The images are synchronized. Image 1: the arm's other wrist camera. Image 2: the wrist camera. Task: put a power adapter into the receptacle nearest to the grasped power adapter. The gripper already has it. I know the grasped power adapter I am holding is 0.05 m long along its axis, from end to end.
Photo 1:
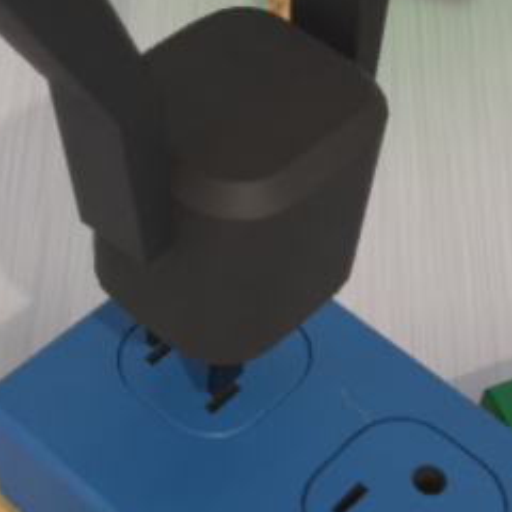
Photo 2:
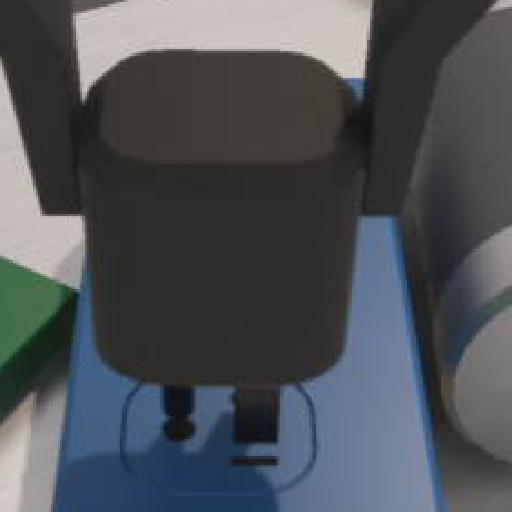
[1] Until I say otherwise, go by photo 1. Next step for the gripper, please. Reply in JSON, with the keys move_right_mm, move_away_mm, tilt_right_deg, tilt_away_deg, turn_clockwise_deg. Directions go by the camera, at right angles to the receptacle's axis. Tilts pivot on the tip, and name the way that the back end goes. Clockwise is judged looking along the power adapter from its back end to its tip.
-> {"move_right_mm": -0.1, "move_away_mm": 0.1, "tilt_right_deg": 0, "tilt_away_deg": 0, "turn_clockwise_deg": 0}

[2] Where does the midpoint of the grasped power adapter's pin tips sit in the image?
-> [217, 340]

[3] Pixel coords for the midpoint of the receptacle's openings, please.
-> [215, 354]

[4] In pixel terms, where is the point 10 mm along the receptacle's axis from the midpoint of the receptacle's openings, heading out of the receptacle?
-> [219, 315]

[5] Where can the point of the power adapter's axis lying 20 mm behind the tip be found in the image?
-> [225, 254]

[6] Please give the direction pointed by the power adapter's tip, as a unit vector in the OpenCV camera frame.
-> [-0.07, 0.57, 0.82]

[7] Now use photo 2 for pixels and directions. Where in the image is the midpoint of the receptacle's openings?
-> [218, 429]

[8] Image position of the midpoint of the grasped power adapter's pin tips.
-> [219, 410]

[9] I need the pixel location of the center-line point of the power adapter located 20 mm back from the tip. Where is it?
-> [220, 303]

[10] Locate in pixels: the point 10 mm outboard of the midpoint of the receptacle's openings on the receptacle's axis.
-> [219, 379]

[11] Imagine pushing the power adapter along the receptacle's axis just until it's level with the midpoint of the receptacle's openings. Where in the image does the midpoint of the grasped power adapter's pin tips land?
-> [218, 428]

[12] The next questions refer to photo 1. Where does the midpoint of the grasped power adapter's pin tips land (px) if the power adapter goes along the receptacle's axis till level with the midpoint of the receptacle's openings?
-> [215, 355]

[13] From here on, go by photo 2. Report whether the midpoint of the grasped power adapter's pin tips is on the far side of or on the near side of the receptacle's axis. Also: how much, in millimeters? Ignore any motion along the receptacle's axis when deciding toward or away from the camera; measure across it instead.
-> 0.1 mm to the far side
